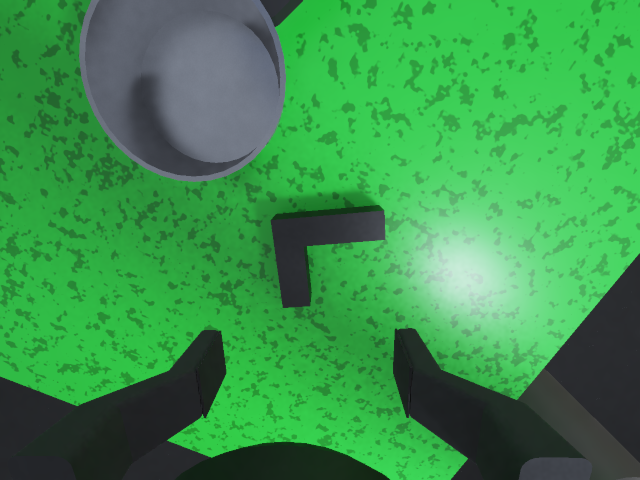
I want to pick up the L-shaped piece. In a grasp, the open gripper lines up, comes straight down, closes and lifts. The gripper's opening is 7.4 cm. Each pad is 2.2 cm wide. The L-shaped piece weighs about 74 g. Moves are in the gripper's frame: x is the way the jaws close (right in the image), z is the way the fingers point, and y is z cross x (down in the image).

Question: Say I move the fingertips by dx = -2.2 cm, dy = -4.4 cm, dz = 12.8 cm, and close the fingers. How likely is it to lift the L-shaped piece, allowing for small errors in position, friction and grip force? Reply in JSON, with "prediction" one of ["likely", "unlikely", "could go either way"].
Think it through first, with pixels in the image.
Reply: Open fingertips: [243, 205] and [335, 203]
Their height above the table: 0.9 cm
Way in: a finger hits the L-shaped piece at [336, 221].
Answer: {"prediction": "unlikely"}
